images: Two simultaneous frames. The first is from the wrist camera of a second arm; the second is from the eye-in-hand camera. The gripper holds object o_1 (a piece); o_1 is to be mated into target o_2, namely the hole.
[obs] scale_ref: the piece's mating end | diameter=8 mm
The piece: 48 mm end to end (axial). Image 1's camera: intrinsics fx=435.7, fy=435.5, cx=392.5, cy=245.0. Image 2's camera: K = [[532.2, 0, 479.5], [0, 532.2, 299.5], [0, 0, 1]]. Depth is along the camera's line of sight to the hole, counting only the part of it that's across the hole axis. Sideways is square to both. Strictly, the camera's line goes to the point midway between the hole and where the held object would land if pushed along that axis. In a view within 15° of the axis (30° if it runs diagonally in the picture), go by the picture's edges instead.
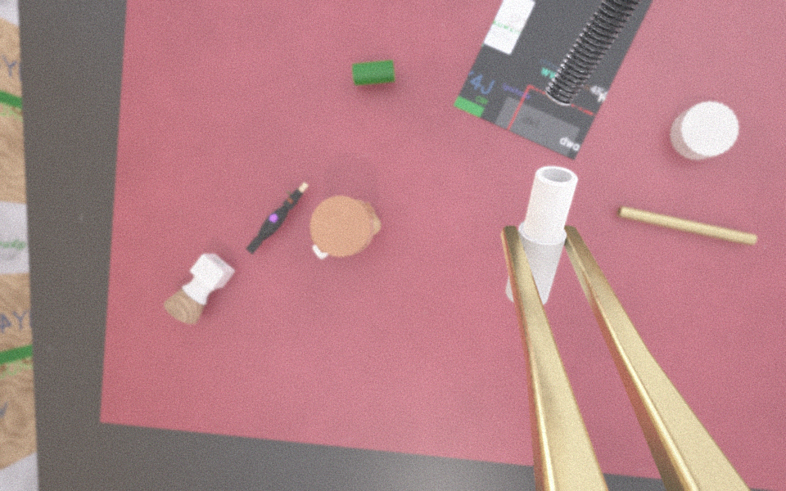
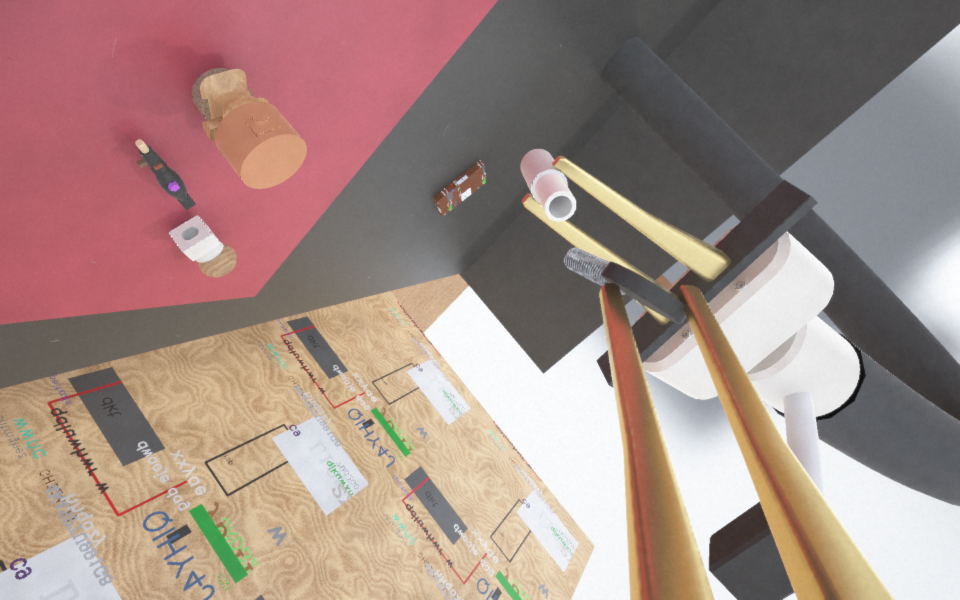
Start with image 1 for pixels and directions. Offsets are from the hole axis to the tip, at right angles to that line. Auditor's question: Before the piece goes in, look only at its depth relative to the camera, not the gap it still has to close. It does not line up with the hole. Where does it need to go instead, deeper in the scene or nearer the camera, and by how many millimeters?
Deeper in the scene, 7.3 mm
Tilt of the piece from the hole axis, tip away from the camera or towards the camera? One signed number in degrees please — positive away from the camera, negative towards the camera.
1
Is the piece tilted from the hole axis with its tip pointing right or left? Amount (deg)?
Left, 21°
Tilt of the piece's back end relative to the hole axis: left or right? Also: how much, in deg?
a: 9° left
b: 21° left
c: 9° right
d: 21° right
d
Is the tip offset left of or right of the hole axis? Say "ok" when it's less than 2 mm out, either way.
Left
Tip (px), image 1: (557, 98)
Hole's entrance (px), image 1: (556, 175)
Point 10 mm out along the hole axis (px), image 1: (564, 144)
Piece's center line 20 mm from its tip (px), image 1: (608, 21)
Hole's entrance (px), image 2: (560, 207)
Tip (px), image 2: (573, 258)
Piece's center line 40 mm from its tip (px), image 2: (650, 295)
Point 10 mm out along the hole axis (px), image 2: (566, 217)
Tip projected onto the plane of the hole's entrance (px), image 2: (558, 228)
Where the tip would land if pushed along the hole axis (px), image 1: (537, 183)
